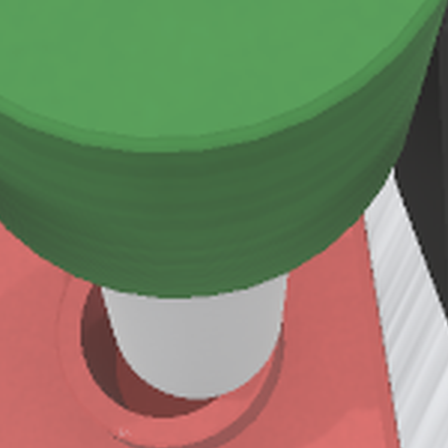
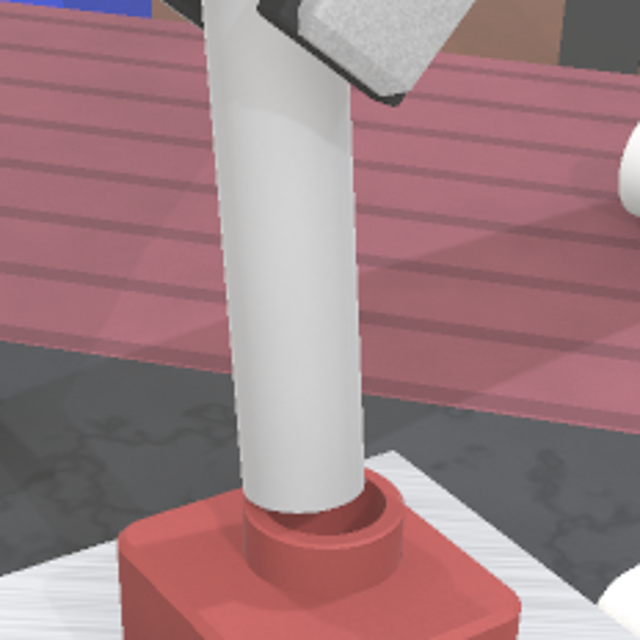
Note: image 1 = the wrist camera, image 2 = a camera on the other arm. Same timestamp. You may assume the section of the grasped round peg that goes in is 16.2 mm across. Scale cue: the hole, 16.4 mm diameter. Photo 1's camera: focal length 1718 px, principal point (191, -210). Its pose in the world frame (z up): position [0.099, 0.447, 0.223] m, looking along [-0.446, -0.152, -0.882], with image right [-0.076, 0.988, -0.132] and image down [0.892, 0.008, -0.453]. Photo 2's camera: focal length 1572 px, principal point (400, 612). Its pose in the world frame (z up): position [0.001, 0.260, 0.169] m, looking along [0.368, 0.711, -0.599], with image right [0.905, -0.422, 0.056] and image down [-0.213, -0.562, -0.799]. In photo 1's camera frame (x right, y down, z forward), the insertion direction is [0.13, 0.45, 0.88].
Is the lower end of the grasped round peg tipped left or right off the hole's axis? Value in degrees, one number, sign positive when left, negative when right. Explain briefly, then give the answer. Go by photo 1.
Lower end at (196, 309)
50 mm back along its center line: (185, 155)
If it were straight, that would be at (103, 174)
The difference has a component of 81.5 px right
At about 14.27 px/mm, that's 81.5 / 14.27 = 5.7 mm
Its upper end leans asin(5.7 / 50) = 7° that way, so its lower end points left
Final answer: 7
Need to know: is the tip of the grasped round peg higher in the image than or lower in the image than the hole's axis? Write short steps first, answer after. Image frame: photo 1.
Lower end at (196, 309), hole at (164, 327)
Gap along the axis ≈ 1.1 mm
Pushed straight in, it lands at (198, 311)
Its miss has a component of 15.0 px up in the image
Scale that way ≈ 10.8 px/mm
Offset = 15.0 / 10.8 = 1.4 mm
Final answer: Higher
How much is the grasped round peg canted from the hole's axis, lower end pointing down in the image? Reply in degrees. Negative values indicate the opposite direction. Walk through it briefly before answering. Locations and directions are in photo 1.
Lower end at (196, 309)
50 mm back along its center line: (185, 155)
If it were straight, that would be at (103, 174)
The difference has a component of 17.6 px up in the image
At about 14.28 px/mm, that's 17.6 / 14.28 = 1.2 mm
Its upper end leans asin(1.2 / 50) = 1° that way, so its lower end points down in the image
Final answer: 1
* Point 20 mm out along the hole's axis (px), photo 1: (130, 285)
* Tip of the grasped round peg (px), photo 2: (304, 484)
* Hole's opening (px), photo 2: (324, 500)
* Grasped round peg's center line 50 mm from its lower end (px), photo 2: (280, 101)
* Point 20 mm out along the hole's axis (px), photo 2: (328, 366)
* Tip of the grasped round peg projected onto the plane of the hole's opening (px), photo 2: (303, 491)
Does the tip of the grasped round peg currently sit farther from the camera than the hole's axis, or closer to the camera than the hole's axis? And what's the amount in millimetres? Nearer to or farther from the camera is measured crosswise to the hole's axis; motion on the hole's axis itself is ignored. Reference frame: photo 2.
Farther, 2.2 mm
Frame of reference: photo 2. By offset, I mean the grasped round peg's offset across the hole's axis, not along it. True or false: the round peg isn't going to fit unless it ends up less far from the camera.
True
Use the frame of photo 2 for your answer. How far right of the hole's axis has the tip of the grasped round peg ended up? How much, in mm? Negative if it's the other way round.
-2.7
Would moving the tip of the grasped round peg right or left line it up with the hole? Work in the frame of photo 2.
Right
